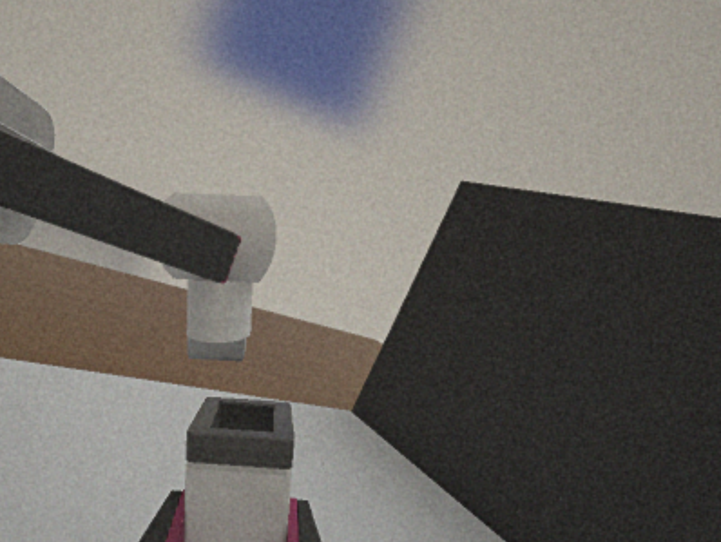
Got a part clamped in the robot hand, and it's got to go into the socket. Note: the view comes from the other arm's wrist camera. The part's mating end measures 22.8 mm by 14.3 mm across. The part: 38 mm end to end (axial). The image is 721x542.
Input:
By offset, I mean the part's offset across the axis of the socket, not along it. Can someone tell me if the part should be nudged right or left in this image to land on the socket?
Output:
It should be nudged right.

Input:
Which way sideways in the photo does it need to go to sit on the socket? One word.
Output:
right

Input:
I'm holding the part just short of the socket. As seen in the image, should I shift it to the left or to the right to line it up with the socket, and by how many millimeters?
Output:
To the right, 8 mm

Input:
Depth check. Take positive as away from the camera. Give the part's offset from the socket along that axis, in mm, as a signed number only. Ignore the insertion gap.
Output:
+15
